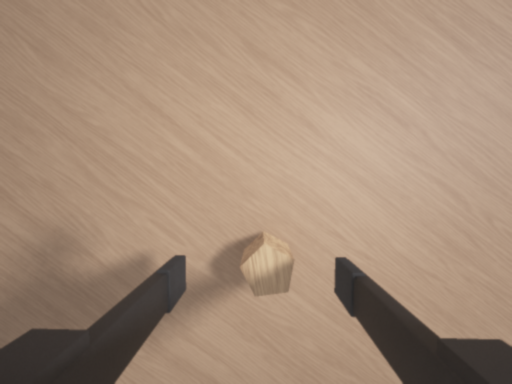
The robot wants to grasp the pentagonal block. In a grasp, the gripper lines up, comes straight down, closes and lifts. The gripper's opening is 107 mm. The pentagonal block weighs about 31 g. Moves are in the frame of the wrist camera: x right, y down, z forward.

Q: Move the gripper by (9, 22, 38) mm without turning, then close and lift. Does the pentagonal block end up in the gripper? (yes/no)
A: yes

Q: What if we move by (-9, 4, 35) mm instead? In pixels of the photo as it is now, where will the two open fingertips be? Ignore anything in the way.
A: (191, 259) and (307, 261)

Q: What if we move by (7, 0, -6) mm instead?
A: (193, 276) and (348, 278)

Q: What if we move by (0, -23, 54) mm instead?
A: (206, 226) and (310, 227)

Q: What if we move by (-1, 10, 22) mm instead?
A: (195, 272) and (321, 273)

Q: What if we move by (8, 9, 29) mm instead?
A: (208, 268) and (329, 270)

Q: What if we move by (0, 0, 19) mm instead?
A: (195, 262) and (324, 264)

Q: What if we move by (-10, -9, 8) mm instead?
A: (177, 256) and (316, 257)

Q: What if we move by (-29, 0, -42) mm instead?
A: (93, 311) and (312, 315)
